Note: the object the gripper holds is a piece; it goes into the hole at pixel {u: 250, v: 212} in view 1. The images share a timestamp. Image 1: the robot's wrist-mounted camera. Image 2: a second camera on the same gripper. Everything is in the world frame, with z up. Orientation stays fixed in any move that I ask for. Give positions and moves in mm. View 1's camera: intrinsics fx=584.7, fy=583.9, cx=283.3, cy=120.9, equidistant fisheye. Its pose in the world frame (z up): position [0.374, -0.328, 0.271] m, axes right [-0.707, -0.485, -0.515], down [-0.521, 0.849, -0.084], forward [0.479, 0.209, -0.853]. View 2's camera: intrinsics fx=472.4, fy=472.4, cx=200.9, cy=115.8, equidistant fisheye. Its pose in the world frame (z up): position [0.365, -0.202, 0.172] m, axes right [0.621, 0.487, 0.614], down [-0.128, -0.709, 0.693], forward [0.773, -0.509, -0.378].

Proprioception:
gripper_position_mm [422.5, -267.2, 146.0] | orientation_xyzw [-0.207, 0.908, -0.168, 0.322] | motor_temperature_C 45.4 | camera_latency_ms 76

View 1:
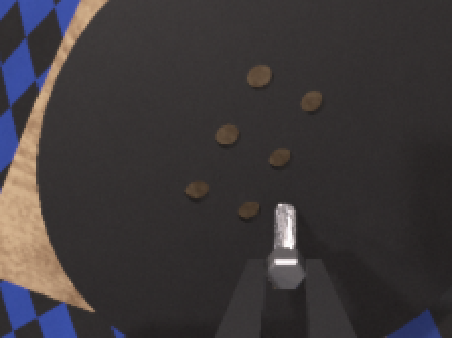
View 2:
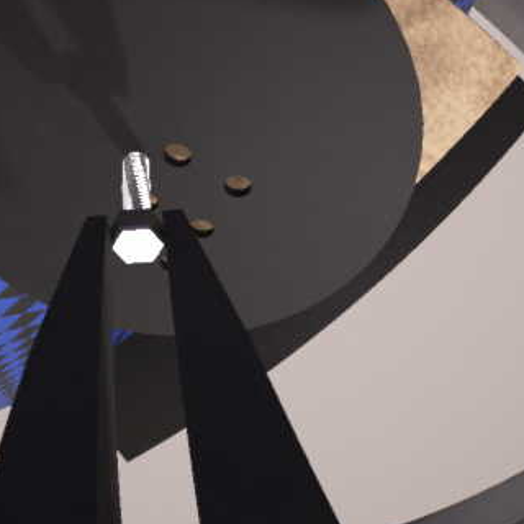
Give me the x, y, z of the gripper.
[422.5, -267.2, 146.0]
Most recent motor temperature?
45.4 C
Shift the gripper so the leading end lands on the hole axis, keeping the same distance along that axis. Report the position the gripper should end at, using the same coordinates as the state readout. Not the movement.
[427.4, -262.1, 152.3]
